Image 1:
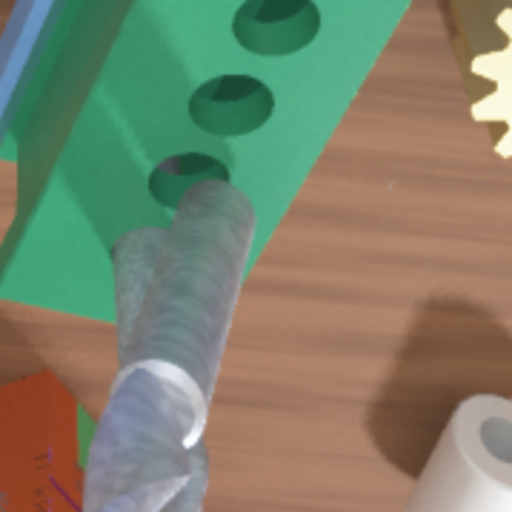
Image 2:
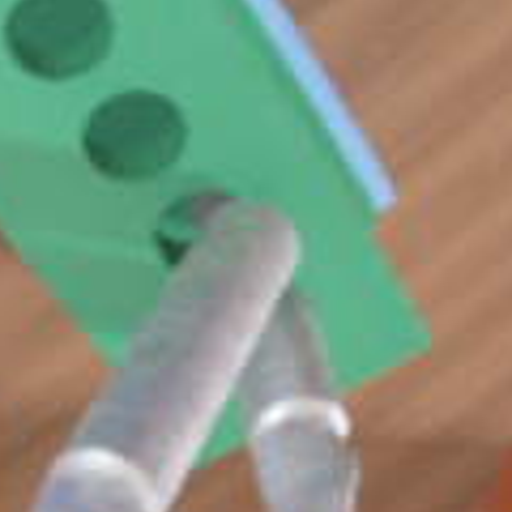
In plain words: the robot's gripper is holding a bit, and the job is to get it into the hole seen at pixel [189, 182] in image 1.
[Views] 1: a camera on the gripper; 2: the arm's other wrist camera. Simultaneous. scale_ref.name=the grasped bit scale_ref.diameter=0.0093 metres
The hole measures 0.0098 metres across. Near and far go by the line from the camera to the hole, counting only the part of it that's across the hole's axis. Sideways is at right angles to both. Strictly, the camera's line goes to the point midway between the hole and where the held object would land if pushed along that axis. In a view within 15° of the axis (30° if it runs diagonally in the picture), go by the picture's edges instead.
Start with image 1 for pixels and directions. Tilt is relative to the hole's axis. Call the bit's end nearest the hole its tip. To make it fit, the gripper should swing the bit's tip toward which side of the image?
Left
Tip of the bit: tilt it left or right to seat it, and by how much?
Left by 12°
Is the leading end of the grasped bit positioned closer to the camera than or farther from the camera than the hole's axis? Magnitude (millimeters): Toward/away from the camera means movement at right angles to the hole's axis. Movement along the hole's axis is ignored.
3.6 mm farther
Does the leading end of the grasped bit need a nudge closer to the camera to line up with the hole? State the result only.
Yes
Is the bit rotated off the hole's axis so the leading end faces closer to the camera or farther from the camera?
Farther
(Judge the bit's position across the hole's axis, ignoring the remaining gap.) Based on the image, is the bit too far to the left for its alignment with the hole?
No
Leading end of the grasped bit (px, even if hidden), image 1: (217, 213)
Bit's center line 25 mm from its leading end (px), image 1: (182, 324)
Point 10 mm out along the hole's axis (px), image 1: (197, 252)
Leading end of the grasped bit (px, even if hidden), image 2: (254, 237)
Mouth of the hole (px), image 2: (203, 232)
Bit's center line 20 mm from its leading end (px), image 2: (187, 354)
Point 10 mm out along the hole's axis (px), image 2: (220, 296)
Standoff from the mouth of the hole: 1.8 mm
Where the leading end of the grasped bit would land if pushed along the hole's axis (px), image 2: (251, 226)
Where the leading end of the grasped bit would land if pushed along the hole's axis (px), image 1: (216, 201)
